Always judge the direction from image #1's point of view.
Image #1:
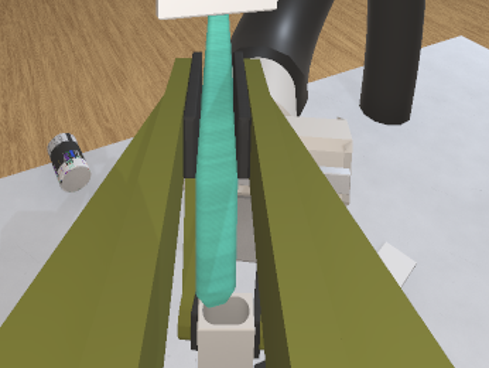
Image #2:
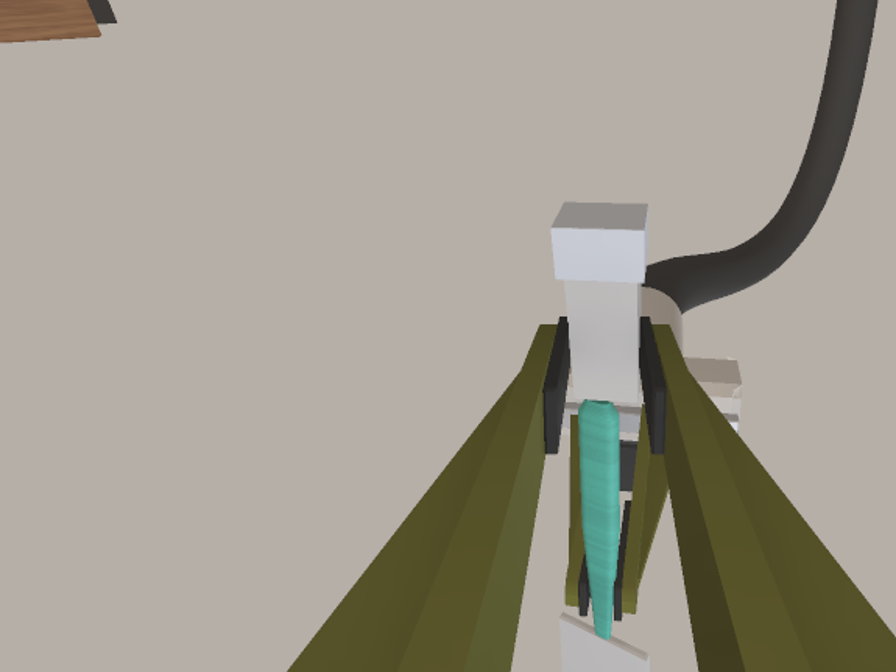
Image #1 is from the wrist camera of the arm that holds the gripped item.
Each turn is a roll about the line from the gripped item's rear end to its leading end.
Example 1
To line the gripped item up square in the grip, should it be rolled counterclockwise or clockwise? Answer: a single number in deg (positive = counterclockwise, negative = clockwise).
-18

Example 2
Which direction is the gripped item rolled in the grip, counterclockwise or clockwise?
Counterclockwise
